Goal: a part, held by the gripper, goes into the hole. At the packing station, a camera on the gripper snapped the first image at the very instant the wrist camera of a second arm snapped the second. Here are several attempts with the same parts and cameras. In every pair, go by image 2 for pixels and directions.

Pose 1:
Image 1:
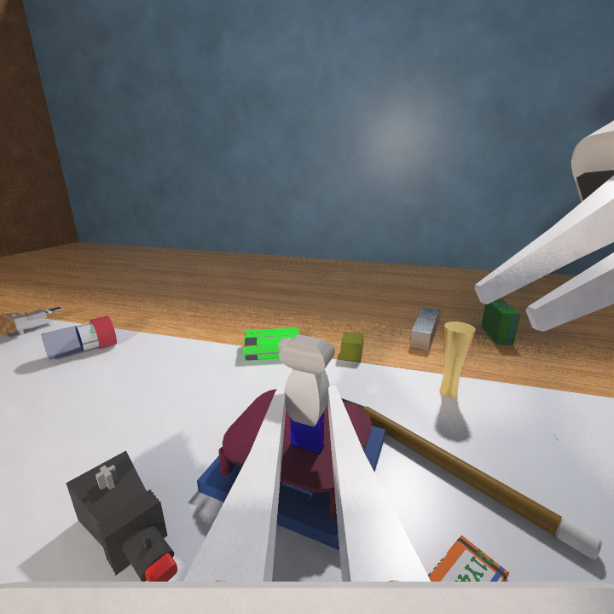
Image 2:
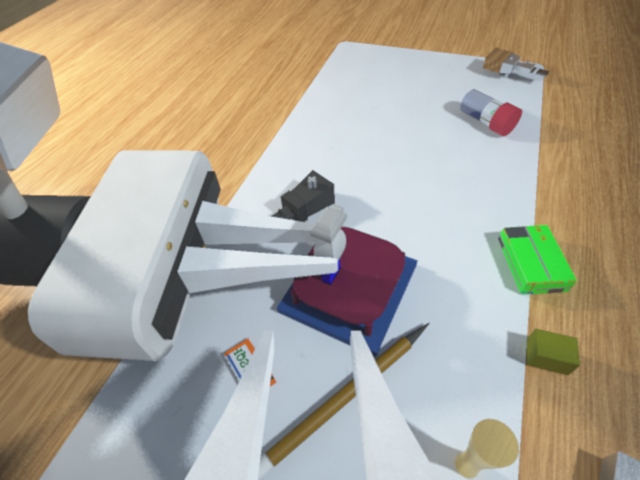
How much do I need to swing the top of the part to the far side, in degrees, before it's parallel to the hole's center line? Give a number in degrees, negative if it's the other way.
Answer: 0

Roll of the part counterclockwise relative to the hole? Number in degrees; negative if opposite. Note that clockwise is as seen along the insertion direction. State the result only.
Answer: 0

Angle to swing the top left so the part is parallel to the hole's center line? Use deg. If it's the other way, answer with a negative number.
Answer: 0

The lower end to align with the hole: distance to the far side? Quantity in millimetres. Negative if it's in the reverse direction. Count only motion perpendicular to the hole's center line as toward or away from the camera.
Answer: 0.0
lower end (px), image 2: (331, 274)
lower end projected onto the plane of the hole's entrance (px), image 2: (331, 274)
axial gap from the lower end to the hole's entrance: 0.1 mm

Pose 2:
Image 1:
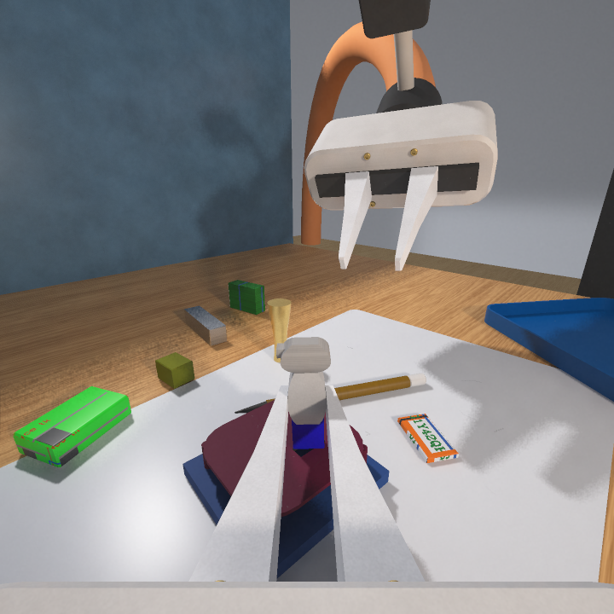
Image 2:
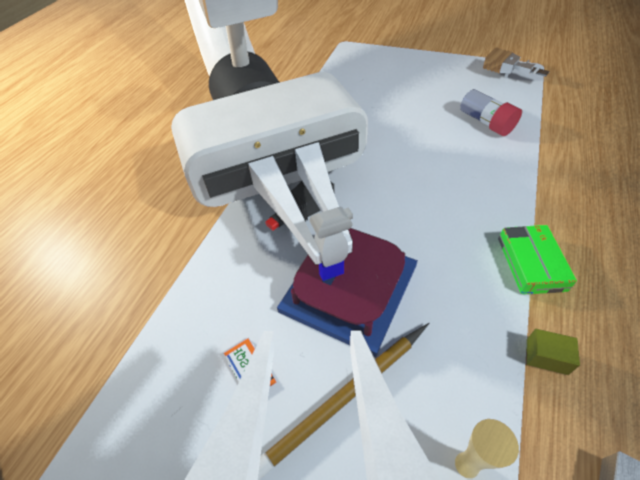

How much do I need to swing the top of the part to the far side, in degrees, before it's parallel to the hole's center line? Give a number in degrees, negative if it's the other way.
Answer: -2

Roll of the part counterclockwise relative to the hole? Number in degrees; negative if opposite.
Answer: -40

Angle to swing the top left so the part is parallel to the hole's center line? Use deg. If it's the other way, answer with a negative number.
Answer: 1

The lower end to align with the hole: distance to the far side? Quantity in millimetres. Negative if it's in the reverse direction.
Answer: -0.1
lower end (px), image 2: (331, 274)
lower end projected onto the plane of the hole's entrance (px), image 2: (331, 274)
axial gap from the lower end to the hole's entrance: 0.4 mm
